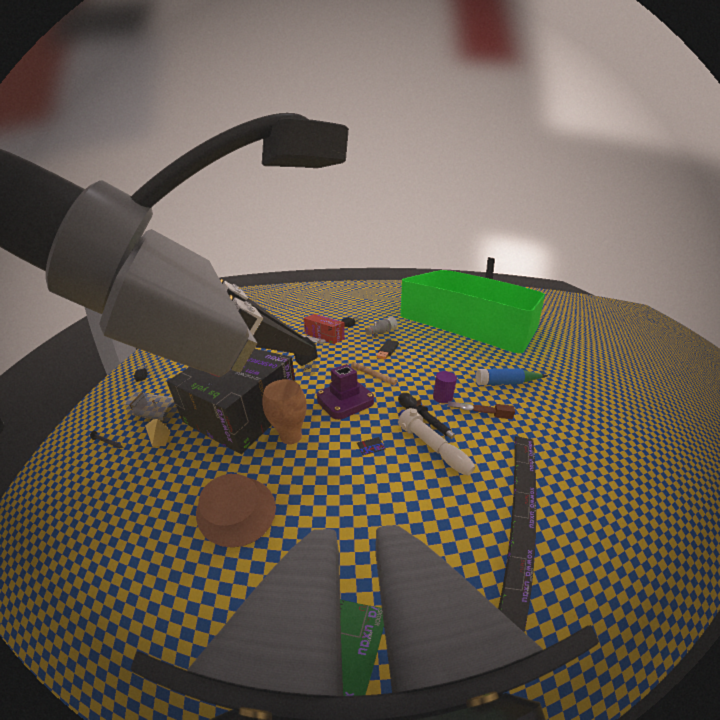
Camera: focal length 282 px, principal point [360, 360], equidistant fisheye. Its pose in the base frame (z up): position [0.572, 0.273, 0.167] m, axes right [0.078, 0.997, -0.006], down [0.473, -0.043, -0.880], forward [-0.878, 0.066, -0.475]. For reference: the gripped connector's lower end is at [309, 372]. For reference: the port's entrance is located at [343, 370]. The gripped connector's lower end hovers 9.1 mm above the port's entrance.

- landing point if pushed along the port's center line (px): [310, 380]
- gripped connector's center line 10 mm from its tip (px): [307, 363]
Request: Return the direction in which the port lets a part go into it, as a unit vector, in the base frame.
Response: [0.00, 0.00, -1.00]
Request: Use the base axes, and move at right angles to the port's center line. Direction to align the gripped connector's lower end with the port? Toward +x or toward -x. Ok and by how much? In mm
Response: -x, 16 mm
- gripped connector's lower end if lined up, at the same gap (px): [343, 362]
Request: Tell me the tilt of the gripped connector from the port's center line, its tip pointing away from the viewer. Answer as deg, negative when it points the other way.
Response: +12.2
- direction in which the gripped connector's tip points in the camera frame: [0.05, 0.75, 0.66]
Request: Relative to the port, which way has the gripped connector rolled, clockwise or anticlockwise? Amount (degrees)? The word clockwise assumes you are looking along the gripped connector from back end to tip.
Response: Can't tell exactly from this view: probably between 7.0° clockwise and 29.0° anticlockwise. A closer look or another angle would help.
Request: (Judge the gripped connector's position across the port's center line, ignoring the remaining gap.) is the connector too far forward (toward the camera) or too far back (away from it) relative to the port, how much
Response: too far forward, 14 mm
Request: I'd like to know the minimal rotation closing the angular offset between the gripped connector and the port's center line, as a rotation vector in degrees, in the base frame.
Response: [-3, -12, 0]
